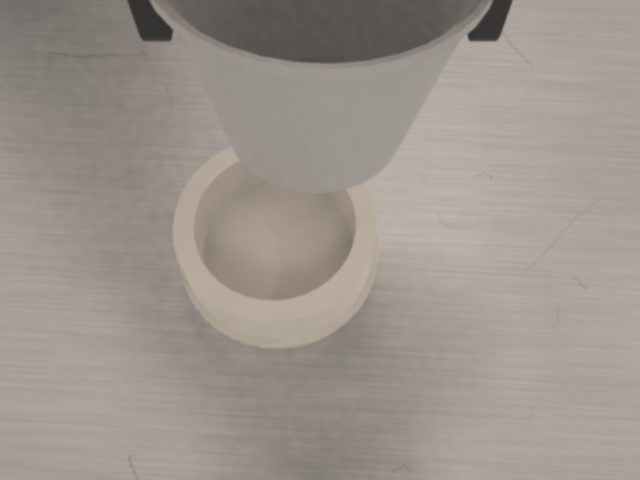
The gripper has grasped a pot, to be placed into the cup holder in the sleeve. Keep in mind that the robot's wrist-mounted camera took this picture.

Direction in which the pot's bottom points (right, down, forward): [-0.03, 0.52, 0.85]
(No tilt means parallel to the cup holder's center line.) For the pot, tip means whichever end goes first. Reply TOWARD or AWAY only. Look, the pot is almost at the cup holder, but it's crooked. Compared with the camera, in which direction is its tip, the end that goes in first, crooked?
TOWARD
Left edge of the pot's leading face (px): (226, 125)
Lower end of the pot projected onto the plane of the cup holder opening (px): (316, 215)
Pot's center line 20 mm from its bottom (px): (317, 49)
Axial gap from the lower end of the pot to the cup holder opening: 47 mm
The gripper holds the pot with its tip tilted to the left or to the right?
The tip is tilted to the left.
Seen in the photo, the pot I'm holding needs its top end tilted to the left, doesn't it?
Yes
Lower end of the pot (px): (314, 121)
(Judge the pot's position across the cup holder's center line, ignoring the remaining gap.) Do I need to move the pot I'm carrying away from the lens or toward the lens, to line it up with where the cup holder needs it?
I need to move it toward the lens.
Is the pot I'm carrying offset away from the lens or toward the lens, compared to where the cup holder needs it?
It's offset away from the lens.
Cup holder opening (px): (275, 222)
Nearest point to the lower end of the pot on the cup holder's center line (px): (261, 131)
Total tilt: 8.1 degrees
